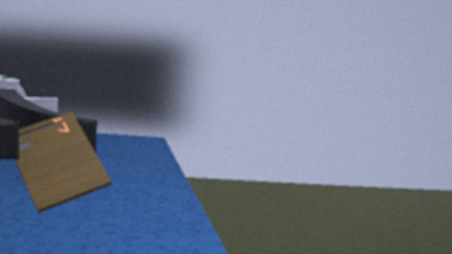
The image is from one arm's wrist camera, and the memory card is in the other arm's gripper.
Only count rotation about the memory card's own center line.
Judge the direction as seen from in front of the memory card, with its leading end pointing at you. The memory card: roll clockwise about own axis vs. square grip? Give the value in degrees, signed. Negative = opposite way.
-24
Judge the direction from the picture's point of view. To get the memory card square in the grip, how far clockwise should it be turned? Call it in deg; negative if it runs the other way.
+24
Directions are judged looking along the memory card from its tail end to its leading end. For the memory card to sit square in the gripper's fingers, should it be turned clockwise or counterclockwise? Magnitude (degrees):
counterclockwise, 24°
